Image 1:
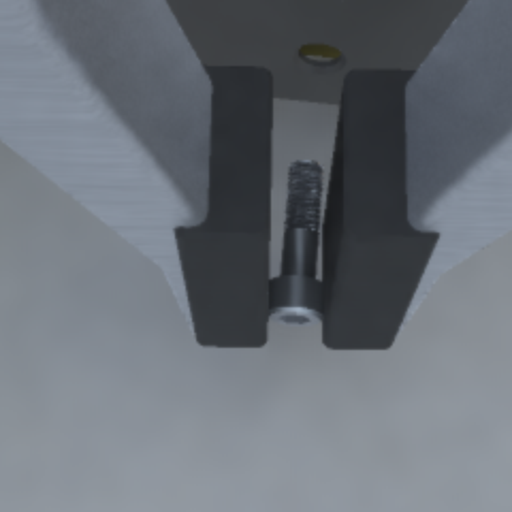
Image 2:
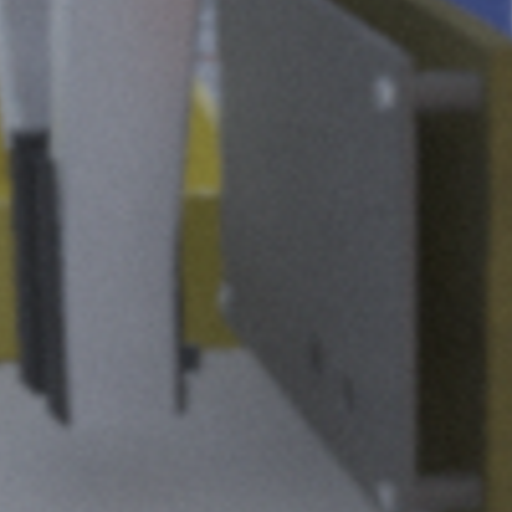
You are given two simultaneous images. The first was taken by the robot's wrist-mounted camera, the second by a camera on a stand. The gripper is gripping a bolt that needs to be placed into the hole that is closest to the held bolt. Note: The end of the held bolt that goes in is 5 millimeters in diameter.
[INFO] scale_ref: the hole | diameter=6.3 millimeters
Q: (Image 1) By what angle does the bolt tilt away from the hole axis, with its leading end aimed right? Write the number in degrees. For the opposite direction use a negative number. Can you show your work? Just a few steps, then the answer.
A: Leading end at (306, 166)
20 mm back along its center line: (295, 306)
If it were straight, that would be at (290, 304)
The difference has a component of 5.3 px right
At about 7.53 px/mm, that's 5.3 / 7.53 = 0.7 mm
Its tail end leans asin(0.7 / 20) = 2° that way, so its leading end points left
Final answer: -2
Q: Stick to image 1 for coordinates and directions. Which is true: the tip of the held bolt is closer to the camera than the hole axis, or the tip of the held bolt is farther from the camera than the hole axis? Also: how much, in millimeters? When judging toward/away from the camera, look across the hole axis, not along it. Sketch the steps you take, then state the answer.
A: Image 1: leading end at (306, 166), hole at (319, 59)
Image 2: leading end at (199, 357), hole at (314, 358)
Let g be the gap along the axis, d the offset away from image 1's camera, and s the offset to the right in image 1
s ≈ 0.0 mm
In image 1 it looks 14.1 mm out along the axis: 0.85 g + 0.53 d = 14.1
In image 2 it looks -1.5 mm across the axis (down is positive): 0.96 d + 0.27 s = -1.5
Solving: g = 17.6 mm, d = -1.6 mm
Final answer: Closer, 1.6 mm
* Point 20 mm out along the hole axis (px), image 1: (304, 187)
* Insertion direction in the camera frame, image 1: [0.11, -0.96, 0.24]
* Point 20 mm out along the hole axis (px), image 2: (183, 368)
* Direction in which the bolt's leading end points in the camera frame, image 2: [0.97, -0.13, 0.23]
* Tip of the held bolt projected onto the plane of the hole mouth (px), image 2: (314, 349)
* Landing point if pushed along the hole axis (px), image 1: (320, 53)
